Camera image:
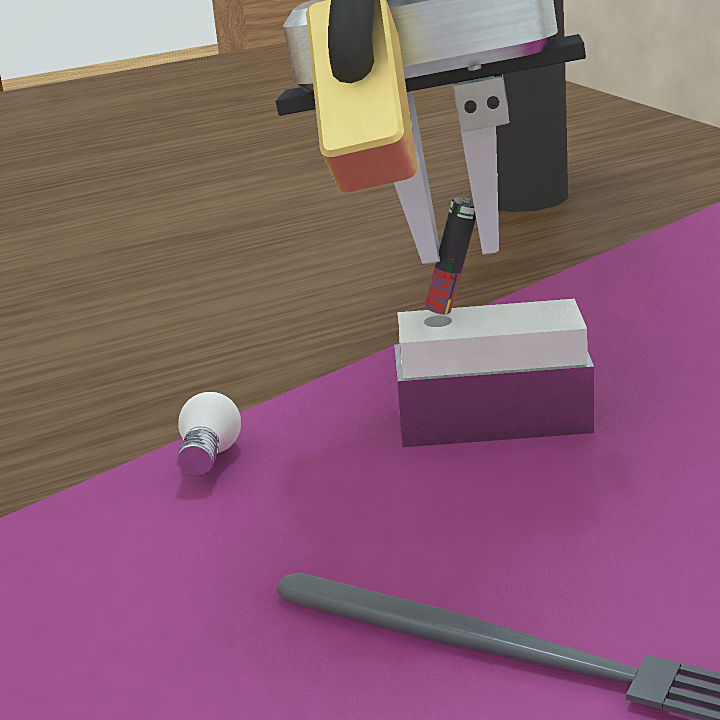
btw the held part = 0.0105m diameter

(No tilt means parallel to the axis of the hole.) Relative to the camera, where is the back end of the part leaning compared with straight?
Away from the camera
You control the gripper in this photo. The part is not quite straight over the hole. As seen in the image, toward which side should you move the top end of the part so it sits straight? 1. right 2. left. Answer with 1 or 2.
2
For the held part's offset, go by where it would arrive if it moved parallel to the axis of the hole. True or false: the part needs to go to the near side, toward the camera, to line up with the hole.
True
